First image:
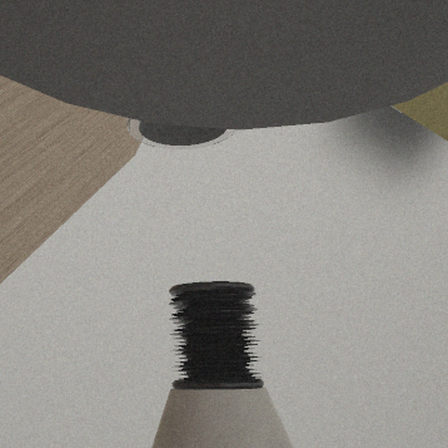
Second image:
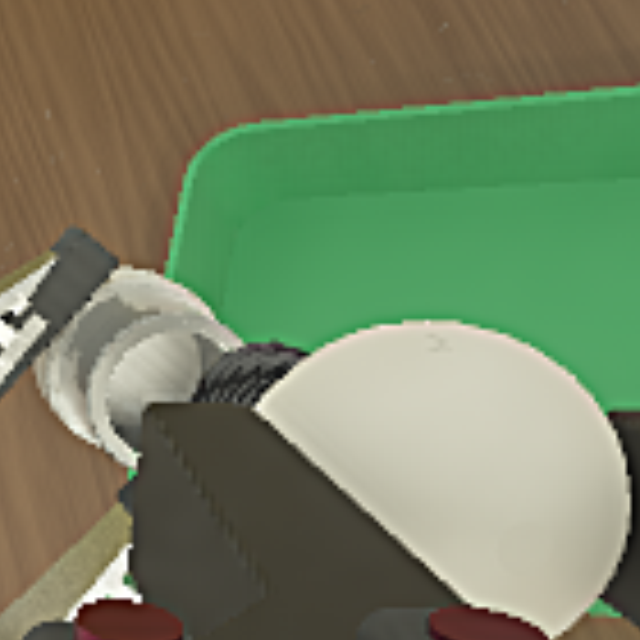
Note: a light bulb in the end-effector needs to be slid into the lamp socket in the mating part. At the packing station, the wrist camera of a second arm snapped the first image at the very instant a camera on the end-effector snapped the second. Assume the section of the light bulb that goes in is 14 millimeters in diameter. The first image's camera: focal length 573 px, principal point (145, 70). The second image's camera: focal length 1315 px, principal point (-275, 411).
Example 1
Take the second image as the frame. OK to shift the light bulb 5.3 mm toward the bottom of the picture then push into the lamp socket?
Not yet. Tilt the light bulb's tail end 2° to the left and 3° toward the bottom of the picture, pivoting on its leading end. Then make that move, and push it straight in.
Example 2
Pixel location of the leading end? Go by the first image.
(211, 286)
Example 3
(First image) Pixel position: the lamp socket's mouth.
(183, 127)
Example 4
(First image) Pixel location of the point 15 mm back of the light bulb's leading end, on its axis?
(218, 396)
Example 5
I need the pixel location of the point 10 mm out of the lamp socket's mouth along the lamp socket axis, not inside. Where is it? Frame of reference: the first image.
(186, 182)
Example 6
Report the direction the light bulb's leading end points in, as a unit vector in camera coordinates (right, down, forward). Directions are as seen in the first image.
[-0.02, -0.89, 0.46]
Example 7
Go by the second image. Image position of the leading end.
(256, 410)
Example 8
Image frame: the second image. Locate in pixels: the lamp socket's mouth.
(172, 396)
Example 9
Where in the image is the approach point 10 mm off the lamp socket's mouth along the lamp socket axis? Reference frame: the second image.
(200, 419)
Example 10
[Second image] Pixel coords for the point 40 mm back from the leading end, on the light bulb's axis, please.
(498, 535)
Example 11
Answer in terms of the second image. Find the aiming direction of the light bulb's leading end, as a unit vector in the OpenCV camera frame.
[-0.02, -0.21, 0.98]
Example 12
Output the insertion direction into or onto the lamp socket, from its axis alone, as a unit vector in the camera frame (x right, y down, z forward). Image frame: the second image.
[0.02, -0.26, 0.96]
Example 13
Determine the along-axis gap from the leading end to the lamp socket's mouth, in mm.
25.8 mm
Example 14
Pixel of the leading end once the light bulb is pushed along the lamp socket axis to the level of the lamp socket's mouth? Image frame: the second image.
(174, 352)
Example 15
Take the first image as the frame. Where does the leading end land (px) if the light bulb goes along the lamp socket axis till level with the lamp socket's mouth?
(201, 137)
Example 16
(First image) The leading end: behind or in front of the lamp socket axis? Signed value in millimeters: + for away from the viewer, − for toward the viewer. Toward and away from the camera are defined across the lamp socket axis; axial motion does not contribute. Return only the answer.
+4.3
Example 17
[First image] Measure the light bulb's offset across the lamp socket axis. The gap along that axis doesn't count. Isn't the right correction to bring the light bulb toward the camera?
Yes
